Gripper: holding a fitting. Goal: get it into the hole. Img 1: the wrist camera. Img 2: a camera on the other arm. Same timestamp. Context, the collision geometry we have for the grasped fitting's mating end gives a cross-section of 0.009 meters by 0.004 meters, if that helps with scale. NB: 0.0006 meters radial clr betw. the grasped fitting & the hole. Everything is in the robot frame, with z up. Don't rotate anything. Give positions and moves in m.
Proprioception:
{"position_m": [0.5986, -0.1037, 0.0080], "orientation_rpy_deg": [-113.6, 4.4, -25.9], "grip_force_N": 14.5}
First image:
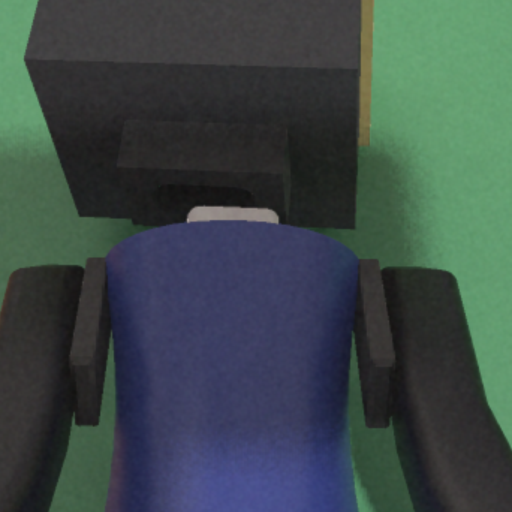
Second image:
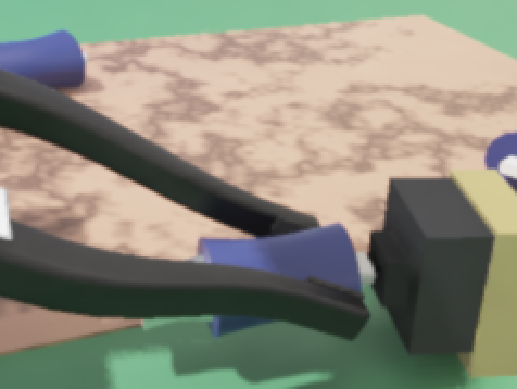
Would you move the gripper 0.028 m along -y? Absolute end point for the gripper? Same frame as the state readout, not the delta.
[0.5986, -0.1317, 0.0080]
